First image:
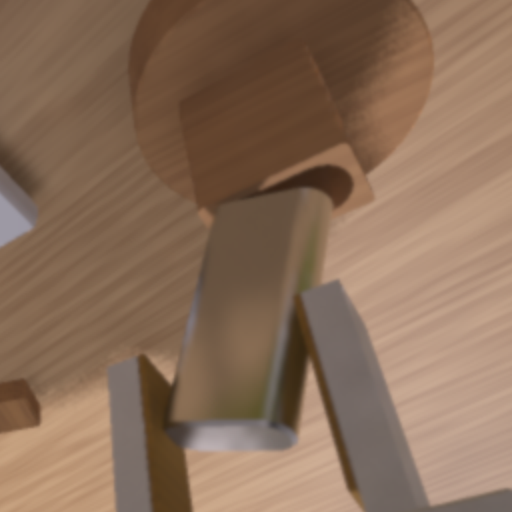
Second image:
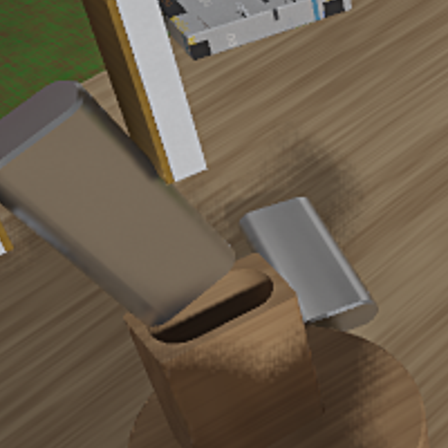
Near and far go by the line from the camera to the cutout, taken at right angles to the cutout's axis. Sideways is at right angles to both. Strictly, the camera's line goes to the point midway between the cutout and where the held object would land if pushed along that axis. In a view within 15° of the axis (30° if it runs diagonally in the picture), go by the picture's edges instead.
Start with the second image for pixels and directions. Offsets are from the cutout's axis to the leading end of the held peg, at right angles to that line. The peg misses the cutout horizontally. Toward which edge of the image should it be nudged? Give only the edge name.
right

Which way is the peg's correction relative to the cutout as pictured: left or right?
Right

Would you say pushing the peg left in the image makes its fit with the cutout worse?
Yes

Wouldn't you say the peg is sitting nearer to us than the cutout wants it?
No

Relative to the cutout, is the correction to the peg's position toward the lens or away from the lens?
Toward the lens

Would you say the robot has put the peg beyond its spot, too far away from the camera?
Yes

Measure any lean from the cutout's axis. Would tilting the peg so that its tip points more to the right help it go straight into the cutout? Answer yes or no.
no

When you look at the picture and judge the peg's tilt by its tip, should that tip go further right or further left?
The tip should go further left.

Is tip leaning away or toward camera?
away

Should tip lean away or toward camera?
toward
